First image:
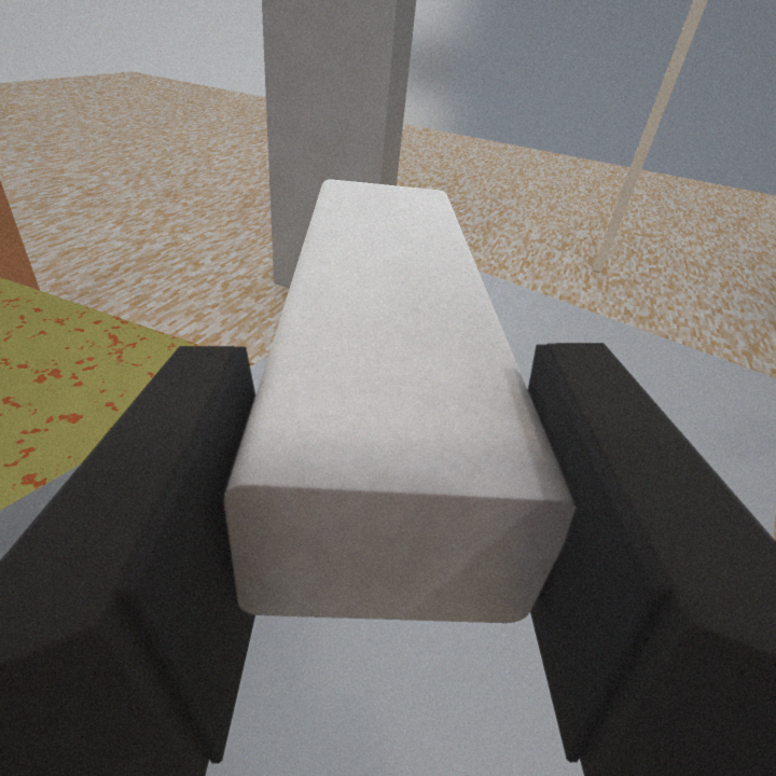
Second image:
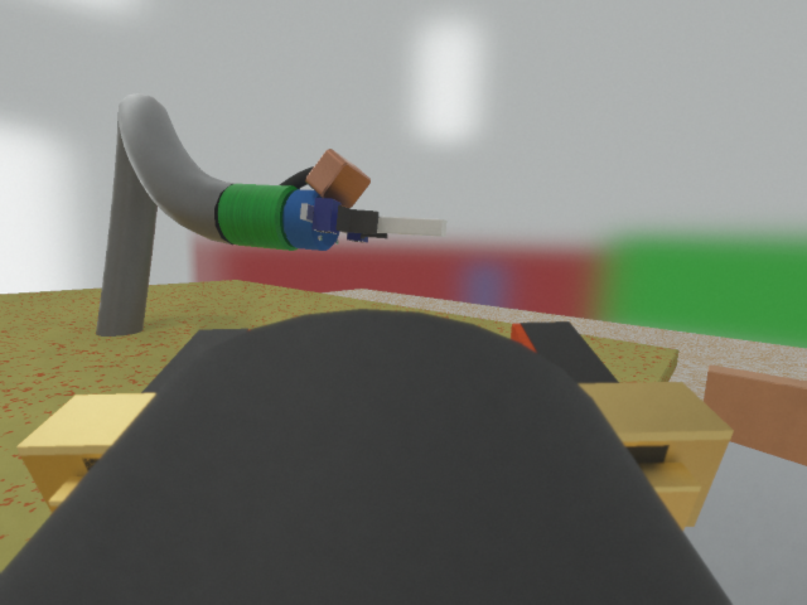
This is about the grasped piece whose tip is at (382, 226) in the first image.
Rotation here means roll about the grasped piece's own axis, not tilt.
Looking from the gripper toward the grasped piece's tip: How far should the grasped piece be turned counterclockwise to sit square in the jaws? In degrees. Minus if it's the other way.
6
